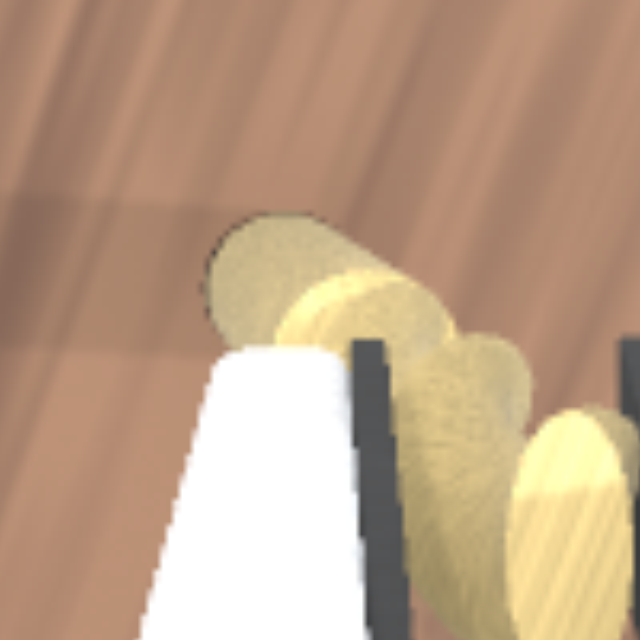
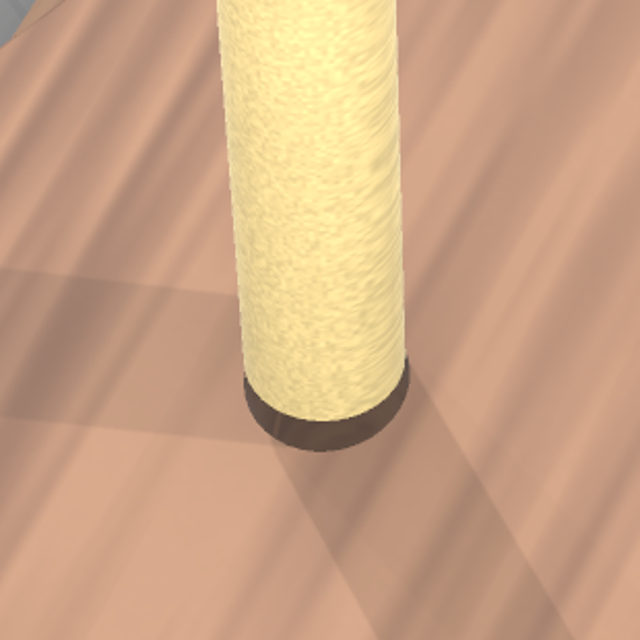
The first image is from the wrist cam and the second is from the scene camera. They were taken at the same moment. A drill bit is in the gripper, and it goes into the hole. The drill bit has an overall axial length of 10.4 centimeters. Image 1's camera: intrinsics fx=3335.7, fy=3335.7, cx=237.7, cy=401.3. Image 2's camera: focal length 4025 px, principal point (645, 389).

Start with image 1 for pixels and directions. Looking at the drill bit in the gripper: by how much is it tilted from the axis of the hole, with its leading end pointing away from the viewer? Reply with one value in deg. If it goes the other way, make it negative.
11
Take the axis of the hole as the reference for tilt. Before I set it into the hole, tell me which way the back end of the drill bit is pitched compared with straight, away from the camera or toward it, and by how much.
Toward the camera by 11°
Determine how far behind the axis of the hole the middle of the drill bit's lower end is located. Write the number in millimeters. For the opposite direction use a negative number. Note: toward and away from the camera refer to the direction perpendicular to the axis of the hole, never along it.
-0.2
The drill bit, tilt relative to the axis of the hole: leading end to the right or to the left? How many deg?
left, 5°
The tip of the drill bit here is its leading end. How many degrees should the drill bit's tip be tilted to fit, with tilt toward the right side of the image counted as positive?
5°
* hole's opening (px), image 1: (282, 287)
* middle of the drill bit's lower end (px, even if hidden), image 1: (282, 289)
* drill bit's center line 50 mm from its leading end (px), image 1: (377, 376)
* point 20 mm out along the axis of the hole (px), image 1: (291, 379)
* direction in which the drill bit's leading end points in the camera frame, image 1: [-0.08, -0.12, 0.99]
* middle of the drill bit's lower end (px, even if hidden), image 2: (325, 368)
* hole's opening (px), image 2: (326, 377)
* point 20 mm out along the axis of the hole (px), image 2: (283, 214)
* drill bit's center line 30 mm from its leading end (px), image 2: (308, 34)
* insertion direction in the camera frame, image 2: [0.06, 0.47, 0.88]
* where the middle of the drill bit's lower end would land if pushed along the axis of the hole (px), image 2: (327, 375)
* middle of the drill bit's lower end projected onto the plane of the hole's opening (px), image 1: (282, 285)
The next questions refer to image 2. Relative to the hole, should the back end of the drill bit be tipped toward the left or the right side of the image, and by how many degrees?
Toward the left side, 8 degrees
